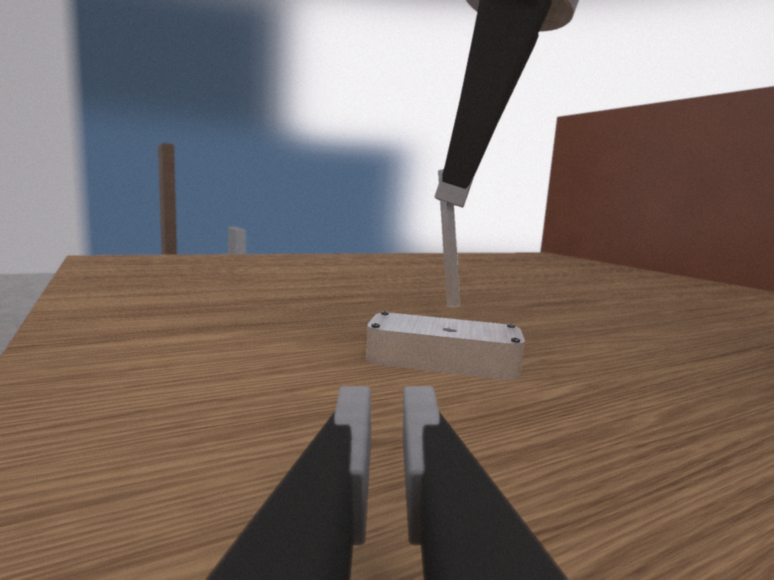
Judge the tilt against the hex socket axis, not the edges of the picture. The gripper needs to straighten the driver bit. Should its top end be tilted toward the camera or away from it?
away

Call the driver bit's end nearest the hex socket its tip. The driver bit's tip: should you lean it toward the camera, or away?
toward

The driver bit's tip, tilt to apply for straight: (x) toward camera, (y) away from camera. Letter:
x

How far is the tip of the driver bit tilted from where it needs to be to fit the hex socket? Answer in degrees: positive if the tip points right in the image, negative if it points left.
+8°

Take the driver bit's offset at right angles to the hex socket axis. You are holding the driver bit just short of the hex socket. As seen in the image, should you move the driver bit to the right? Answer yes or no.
No

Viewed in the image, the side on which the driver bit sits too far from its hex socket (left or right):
Right

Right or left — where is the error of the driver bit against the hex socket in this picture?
Right
